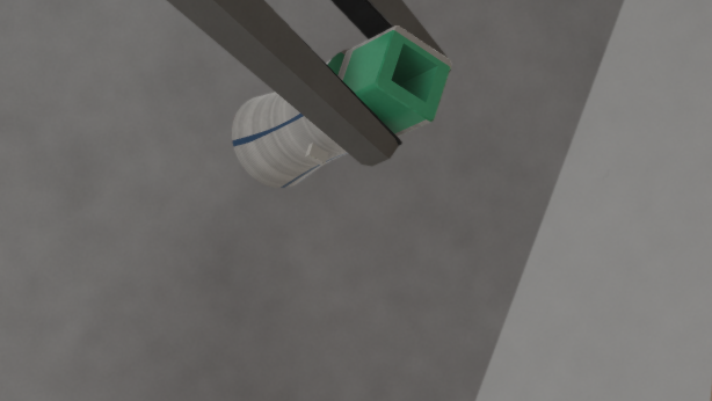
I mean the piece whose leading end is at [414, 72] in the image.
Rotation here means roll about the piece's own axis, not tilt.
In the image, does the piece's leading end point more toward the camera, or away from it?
toward

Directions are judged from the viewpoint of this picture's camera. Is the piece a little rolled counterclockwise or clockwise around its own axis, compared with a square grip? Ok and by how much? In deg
counterclockwise, 15°

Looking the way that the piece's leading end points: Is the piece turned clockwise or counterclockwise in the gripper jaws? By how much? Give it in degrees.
clockwise, 15°
